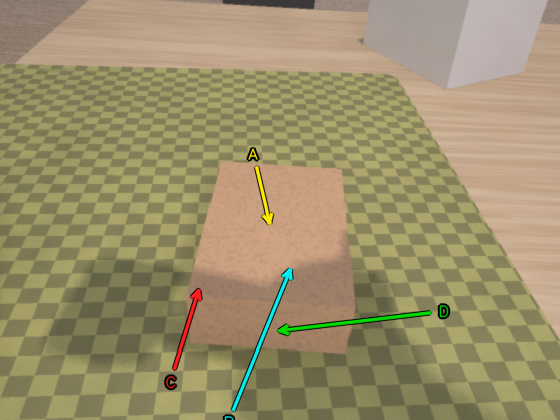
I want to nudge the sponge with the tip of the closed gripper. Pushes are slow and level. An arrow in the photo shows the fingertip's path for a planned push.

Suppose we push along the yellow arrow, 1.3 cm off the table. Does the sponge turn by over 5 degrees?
No
